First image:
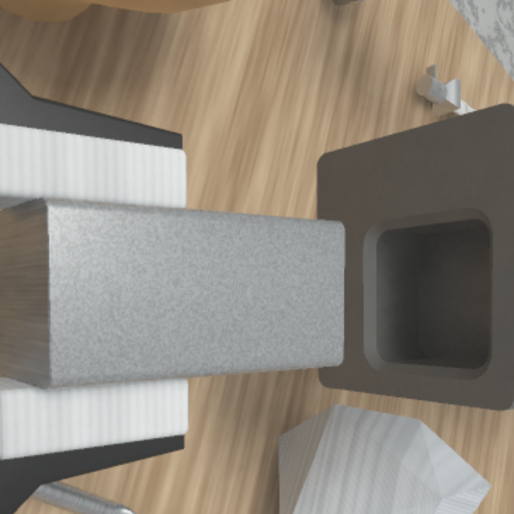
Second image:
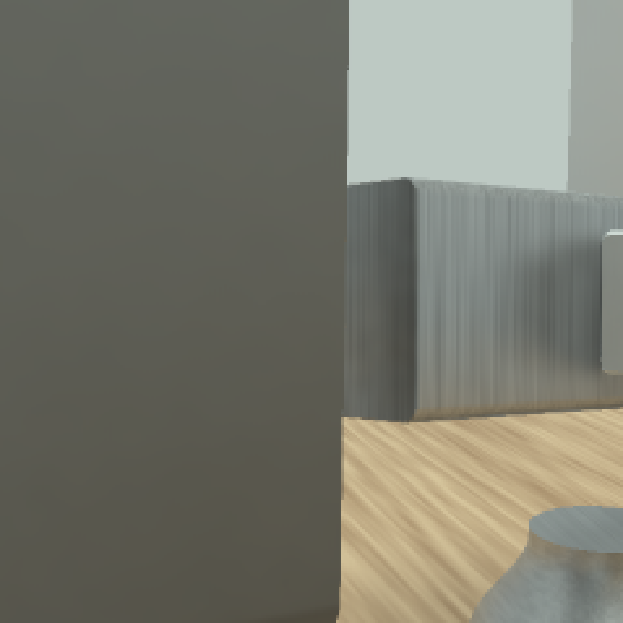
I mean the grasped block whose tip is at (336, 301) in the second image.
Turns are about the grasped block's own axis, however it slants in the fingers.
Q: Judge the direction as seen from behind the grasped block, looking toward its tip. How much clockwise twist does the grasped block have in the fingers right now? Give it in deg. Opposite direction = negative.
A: 0
